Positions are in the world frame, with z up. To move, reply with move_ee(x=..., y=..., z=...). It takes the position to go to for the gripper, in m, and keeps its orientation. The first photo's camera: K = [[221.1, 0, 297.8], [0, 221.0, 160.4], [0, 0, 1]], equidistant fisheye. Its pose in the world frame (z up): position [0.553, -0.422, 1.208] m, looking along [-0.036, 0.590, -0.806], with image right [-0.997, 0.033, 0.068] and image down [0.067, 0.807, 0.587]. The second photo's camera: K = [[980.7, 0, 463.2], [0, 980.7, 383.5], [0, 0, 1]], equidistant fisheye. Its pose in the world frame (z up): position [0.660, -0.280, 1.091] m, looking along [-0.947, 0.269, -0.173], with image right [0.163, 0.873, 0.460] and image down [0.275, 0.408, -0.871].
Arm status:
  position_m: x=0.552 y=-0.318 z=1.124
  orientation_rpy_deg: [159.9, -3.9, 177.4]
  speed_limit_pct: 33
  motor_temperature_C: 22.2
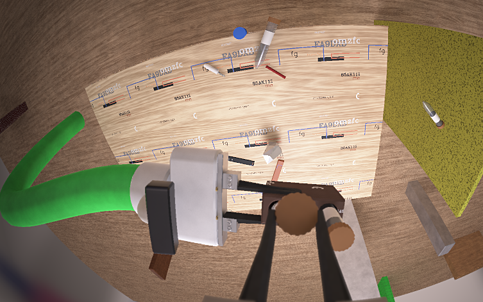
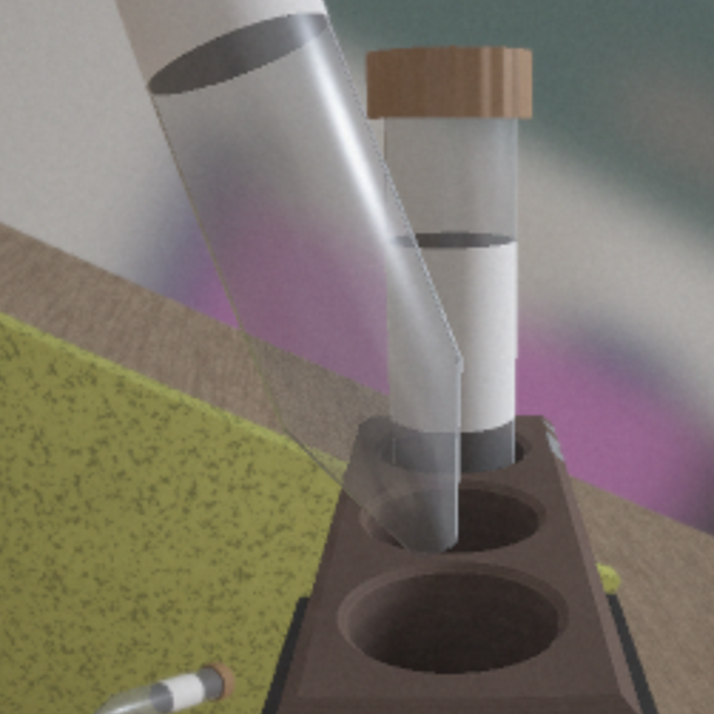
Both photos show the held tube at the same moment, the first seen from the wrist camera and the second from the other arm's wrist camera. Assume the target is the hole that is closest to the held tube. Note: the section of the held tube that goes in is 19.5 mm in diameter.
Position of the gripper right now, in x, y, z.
x=0.552 y=-0.318 z=1.124
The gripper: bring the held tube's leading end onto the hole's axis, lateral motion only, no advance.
move_ee(x=0.553, y=-0.317, z=1.125)
